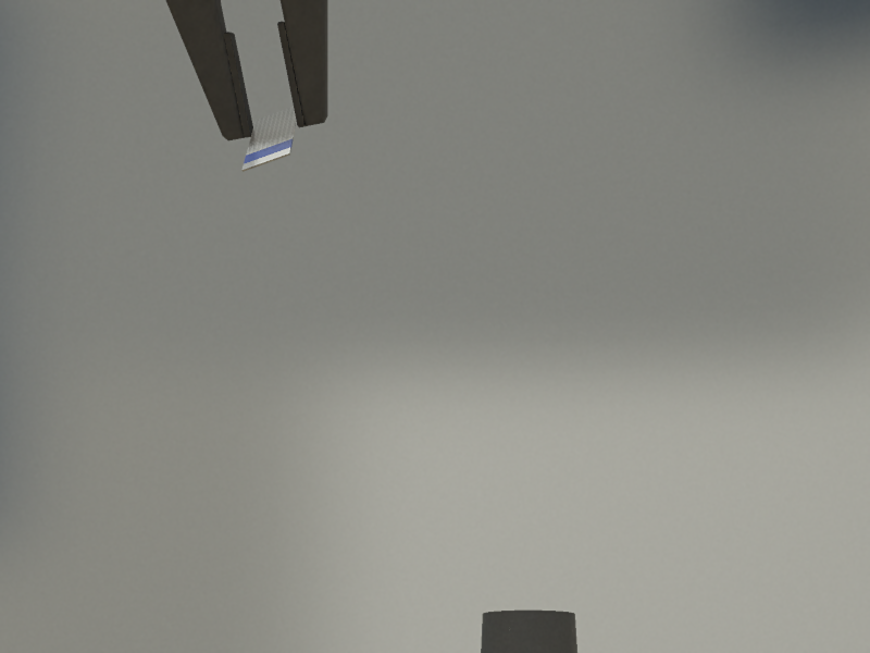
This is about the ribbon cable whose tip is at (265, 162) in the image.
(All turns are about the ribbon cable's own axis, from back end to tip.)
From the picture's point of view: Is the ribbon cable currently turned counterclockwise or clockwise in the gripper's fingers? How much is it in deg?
Counterclockwise, 9°

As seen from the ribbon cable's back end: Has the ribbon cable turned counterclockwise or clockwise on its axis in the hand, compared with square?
Clockwise

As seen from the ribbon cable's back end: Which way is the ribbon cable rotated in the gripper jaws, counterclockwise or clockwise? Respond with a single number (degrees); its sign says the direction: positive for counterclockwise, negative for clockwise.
-9

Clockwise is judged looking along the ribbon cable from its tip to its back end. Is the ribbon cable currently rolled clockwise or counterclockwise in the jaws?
Counterclockwise

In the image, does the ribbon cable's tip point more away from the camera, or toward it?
Toward
